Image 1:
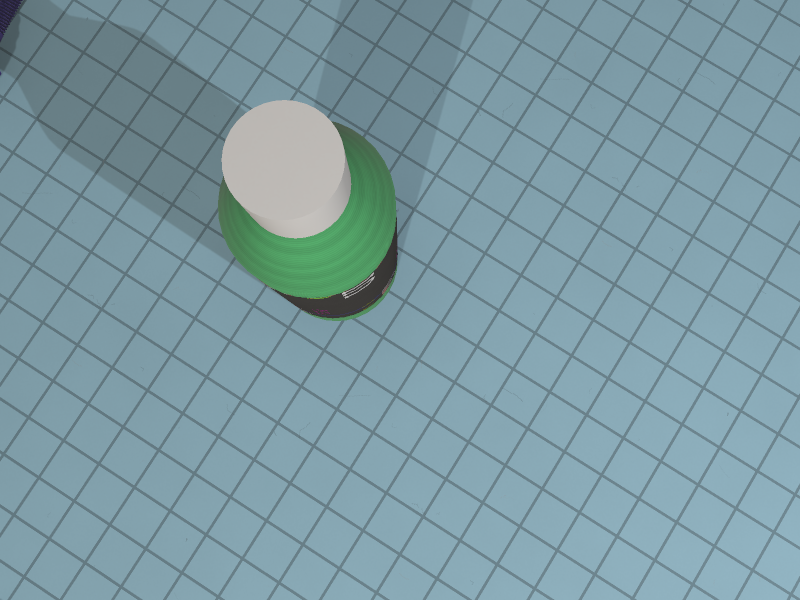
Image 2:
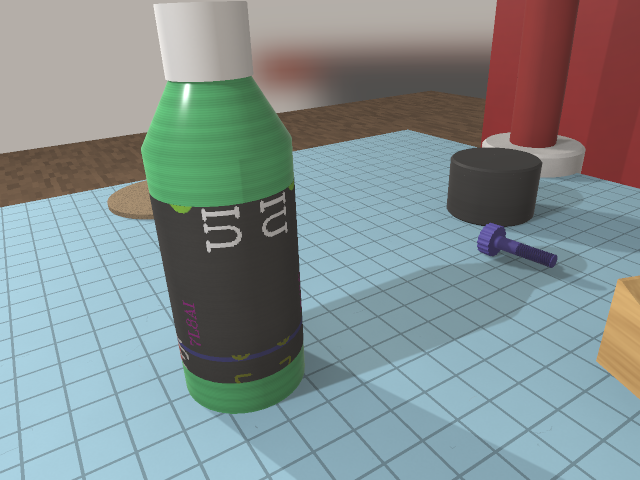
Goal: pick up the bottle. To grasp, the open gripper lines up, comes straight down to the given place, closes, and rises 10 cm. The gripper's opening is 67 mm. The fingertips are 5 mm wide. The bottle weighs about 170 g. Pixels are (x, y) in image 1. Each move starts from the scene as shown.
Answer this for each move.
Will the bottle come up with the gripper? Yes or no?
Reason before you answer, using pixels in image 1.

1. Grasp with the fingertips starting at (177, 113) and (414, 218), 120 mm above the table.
Way in: clear.
The fingers overlap it by 22 mm from their tips.
Width at the pads: 27 mm
Once gripped, the pads press on it head-on.
Weight: about 170 g
Center of mass: (321, 231), 4 mm horizontally from the middle of where it's gripped
The pads can hold that.
Answer: Yes

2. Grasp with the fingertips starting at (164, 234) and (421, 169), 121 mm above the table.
Way in: clear.
The fingers overlap it by 20 mm from their tips.
Width at the pads: 27 mm
Once gripped, the pads press on it head-on.
Weight: about 170 g
Center of mass: (321, 231), 4 mm horizontally from the middle of where it's gripped
The pads can hold that.
Answer: Yes

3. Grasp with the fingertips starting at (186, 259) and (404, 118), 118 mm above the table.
Way in: clear.
The fingers overlap it by 24 mm from their tips.
Width at the pads: 27 mm
Once gripped, the pads press on it head-on.
Weight: about 170 g
Center of mass: (321, 231), 0 mm horizontally from the middle of where it's gripped
The pads can hold that.
Answer: Yes
